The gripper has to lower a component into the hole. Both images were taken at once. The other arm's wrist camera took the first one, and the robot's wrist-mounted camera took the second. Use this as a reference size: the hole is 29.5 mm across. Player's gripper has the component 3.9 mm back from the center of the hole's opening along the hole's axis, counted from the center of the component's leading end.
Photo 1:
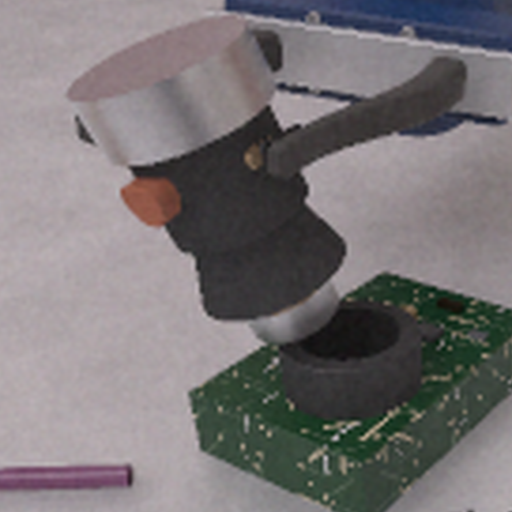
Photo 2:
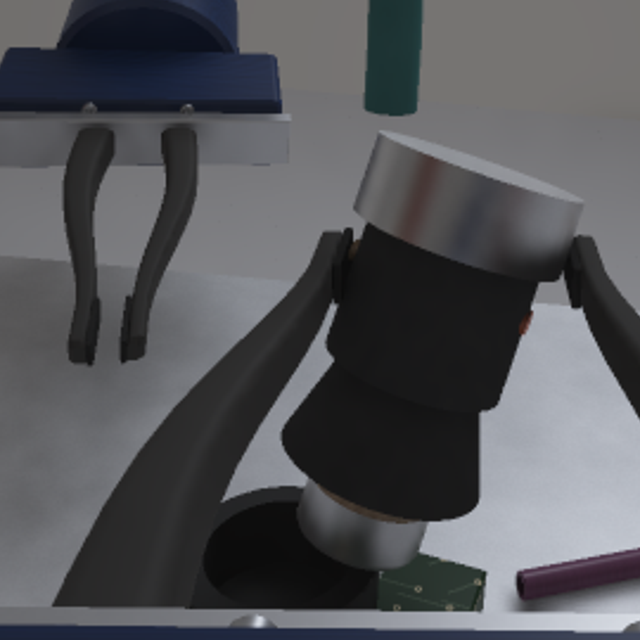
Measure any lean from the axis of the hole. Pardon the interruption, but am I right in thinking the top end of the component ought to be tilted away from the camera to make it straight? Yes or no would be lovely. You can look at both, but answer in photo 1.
Yes
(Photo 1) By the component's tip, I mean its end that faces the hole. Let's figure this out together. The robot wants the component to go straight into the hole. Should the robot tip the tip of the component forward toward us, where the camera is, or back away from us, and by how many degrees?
Forward toward us, 3 degrees.
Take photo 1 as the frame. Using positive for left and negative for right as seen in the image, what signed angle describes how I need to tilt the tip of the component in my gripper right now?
18°
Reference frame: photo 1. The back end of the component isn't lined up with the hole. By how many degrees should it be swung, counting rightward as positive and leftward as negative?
+18°
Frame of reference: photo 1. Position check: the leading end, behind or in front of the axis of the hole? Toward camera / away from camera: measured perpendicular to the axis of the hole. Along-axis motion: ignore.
Behind
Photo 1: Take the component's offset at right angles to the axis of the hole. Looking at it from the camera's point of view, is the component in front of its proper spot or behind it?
behind
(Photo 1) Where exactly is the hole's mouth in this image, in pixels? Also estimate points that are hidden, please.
(349, 332)
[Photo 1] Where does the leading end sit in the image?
(297, 316)
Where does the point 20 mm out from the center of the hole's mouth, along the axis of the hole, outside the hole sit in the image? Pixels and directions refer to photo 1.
(343, 269)
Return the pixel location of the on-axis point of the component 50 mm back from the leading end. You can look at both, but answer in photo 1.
(213, 160)
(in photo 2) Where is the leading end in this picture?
(357, 532)
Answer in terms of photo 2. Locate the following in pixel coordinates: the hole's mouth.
(280, 549)
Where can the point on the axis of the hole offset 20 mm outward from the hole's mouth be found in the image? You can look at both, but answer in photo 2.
(285, 458)
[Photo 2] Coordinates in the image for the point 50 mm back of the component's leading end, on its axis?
(438, 294)
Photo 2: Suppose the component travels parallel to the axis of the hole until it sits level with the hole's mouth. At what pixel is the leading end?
(355, 549)
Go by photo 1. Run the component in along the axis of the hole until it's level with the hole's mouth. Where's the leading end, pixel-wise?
(299, 328)
